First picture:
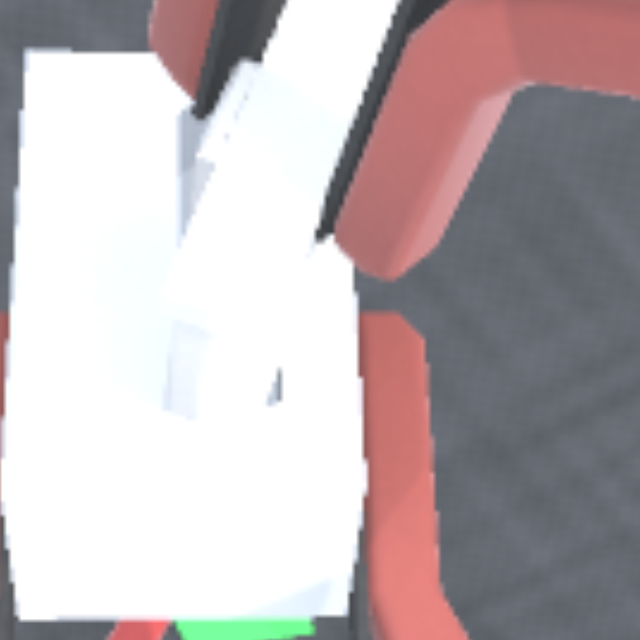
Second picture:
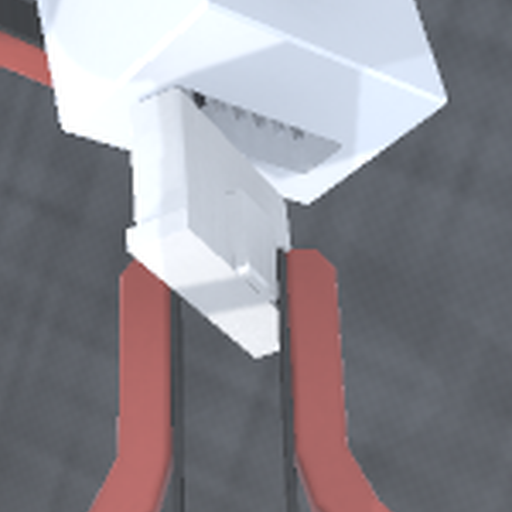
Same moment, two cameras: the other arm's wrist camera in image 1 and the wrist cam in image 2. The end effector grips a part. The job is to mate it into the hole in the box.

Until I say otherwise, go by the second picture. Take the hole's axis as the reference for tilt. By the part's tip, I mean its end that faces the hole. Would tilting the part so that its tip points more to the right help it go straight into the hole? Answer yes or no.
no
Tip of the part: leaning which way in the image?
Right
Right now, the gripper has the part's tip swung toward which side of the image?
Right
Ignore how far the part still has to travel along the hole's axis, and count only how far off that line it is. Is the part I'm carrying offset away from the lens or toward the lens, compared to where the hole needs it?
It's offset toward the lens.
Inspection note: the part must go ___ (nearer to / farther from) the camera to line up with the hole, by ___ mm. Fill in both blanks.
Farther from, 1 mm
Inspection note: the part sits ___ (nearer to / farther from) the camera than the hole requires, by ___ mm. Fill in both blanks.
Nearer to, 1 mm
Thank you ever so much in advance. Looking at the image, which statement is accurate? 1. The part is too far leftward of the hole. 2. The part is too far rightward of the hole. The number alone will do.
1
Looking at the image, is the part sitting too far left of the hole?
Yes
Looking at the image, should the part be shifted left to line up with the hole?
No
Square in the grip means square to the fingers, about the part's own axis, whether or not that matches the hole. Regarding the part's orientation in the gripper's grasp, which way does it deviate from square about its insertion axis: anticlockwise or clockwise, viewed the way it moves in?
Anticlockwise
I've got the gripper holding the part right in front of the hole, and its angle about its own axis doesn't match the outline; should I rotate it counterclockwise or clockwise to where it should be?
Rotate it 20.4° counterclockwise.
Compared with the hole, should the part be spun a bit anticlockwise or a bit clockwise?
anticlockwise
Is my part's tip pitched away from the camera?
Yes.
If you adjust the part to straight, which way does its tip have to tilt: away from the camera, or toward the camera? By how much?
Toward the camera, 4.6 degrees
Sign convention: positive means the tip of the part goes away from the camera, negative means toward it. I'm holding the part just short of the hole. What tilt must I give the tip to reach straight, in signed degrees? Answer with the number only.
-4.6
